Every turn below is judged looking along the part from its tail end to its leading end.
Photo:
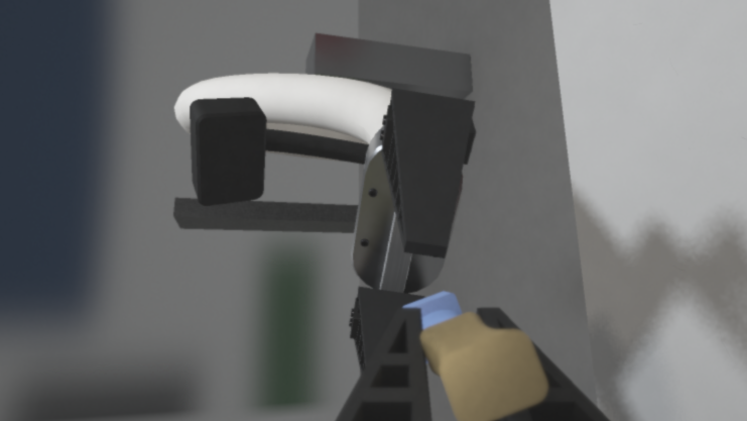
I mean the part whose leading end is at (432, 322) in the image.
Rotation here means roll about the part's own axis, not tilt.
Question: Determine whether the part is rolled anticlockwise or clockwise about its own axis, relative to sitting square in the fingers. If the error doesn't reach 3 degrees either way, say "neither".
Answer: anticlockwise
